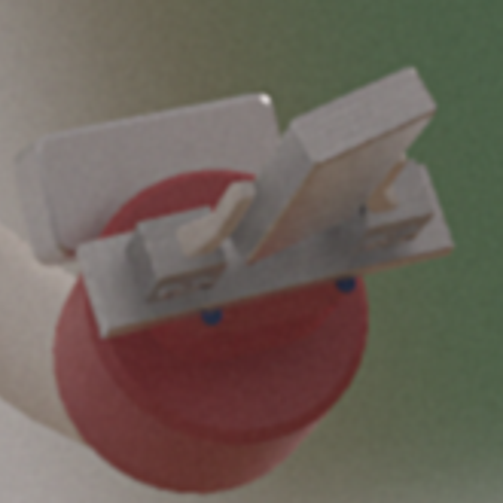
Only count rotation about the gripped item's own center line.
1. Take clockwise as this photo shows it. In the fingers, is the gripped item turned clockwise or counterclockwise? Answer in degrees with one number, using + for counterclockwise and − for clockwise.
12
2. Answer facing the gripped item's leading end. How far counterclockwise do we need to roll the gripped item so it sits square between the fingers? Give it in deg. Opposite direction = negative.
-12
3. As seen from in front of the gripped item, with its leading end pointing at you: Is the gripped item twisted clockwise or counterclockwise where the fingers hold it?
counterclockwise
